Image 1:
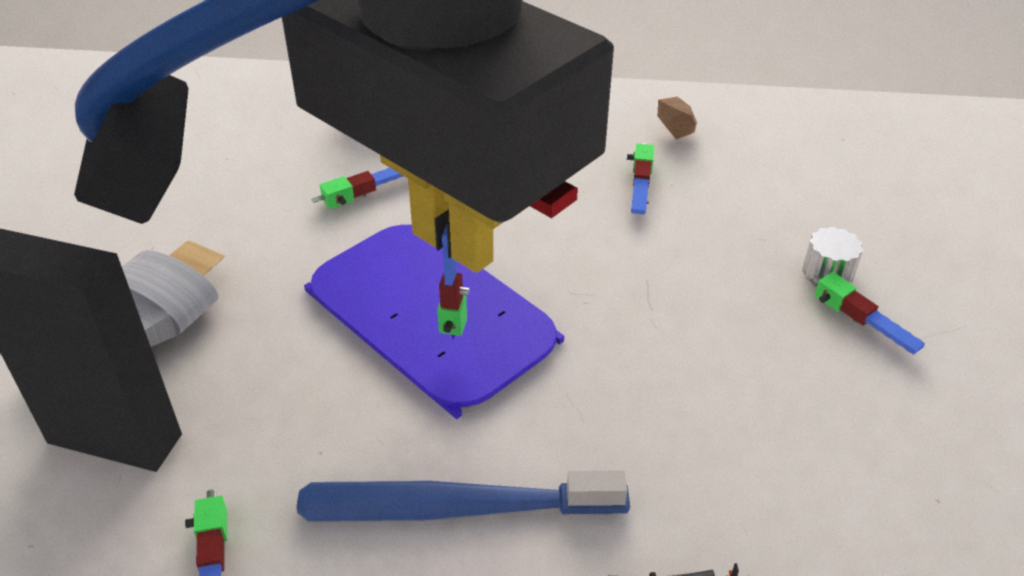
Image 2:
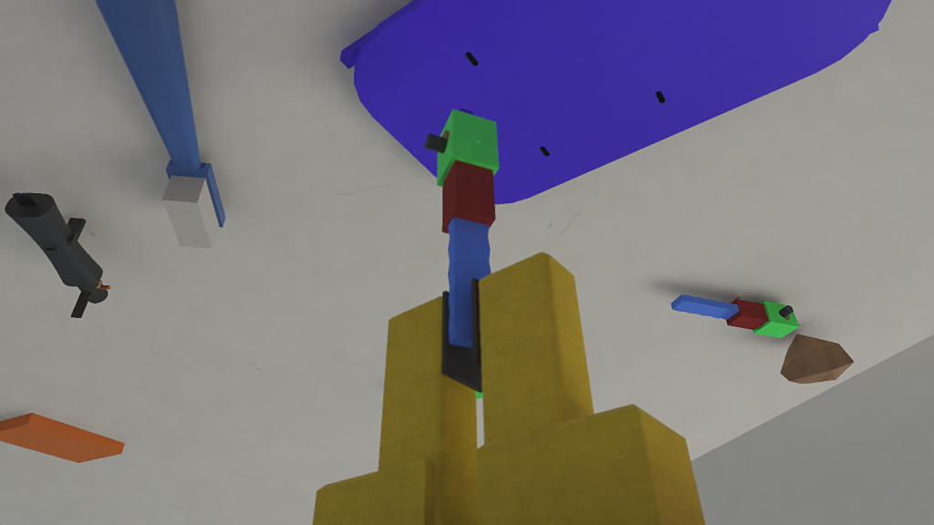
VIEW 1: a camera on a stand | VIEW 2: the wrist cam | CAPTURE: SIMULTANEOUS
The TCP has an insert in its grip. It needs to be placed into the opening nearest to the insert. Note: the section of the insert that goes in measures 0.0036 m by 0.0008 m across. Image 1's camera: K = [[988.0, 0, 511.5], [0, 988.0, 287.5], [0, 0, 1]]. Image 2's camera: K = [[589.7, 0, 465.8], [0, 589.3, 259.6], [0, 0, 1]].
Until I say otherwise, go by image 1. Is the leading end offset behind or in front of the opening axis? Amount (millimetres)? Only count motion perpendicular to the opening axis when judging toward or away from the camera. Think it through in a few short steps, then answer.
Image 1: leading end at x=453, y=337, opening at x=441, y=354
Image 2: leading end at x=466, y=110, opening at x=472, y=59
Let g be the gap along the axis, d the offset away from image 1's camera, and s the offset to the right in image 1
s ≈ 5.5 mm
In image 1 it looks 6.8 mm out along the axis: 0.68 g + 0.73 d - 0.01 s = 6.8
In image 2 it looks -1.7 mm across the axis (right is positive): 0.99 d - 0.12 s = -1.7
Solving: g = 11.2 mm, d = -1.1 mm
Final answer: in front, 1.1 mm
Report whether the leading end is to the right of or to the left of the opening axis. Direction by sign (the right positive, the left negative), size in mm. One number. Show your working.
Leading end at x=453, y=337, opening at x=441, y=354
Gap along the axis ≈ 11.1 mm
Pushed straight in, it lands at x=454, y=355
Its miss has a component of 13.1 px to the right
Scale that way ≈ 2.37 px/mm
Offset = 13.1 / 2.37 = 5.5 mm
Final answer: 5.5
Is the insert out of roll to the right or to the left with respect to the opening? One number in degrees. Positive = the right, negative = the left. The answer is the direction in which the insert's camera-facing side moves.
34
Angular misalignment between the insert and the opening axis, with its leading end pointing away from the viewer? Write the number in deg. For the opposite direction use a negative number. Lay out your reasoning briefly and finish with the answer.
If it were straight, the insert would be seen about 44° from end-on
It's seen about 44° from end-on
Its tail end leans 44 - 44 = 0°
Final answer: 0
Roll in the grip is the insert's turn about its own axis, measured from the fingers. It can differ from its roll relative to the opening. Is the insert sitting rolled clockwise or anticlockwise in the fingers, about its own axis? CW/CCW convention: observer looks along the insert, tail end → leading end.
anticlockwise
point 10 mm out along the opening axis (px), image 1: x=440, y=337
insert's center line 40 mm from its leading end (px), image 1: x=449, y=265
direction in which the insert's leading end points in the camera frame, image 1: [0.00, 0.73, 0.69]
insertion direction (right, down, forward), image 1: [0.00, 0.73, 0.69]
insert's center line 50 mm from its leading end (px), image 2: x=470, y=302
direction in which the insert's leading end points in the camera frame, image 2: [-0.01, -0.82, 0.58]
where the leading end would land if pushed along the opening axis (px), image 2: x=465, y=79
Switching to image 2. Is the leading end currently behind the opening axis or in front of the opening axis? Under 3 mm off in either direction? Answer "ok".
behind
